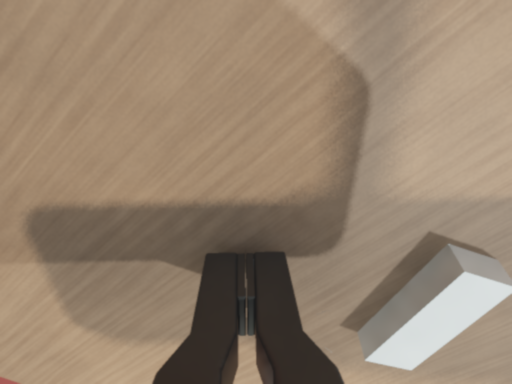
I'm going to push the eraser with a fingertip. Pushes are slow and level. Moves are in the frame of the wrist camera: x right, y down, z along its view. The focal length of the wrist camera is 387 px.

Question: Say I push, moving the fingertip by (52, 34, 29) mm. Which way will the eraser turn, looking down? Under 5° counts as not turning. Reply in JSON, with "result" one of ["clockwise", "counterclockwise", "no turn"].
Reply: {"result": "counterclockwise"}
